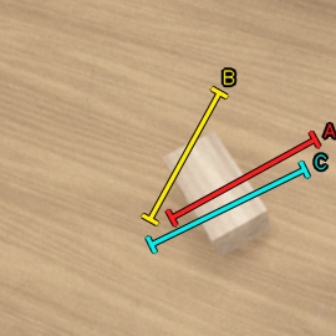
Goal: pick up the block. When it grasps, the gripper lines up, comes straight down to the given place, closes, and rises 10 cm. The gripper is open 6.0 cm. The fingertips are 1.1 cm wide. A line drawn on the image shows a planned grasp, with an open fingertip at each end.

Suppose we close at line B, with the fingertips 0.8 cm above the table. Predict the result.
It slips out as the fingers close.
